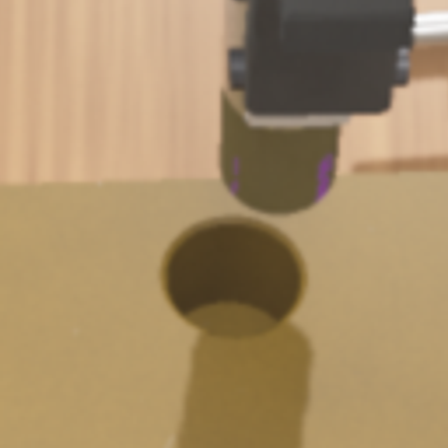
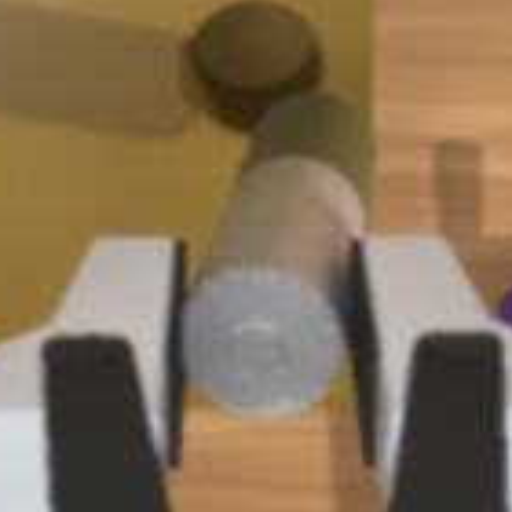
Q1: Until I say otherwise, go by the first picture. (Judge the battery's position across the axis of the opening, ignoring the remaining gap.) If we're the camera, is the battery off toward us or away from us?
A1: away from us
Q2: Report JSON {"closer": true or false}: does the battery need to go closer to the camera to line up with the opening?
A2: {"closer": true}
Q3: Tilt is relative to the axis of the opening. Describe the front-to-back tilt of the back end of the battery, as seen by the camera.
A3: Leaning toward the camera
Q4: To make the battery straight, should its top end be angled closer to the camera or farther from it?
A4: It should be angled farther from the camera.
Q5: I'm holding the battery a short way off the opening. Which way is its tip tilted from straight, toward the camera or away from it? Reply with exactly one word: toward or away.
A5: away
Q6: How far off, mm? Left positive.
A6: -5 mm
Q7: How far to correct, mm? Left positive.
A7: 5 mm
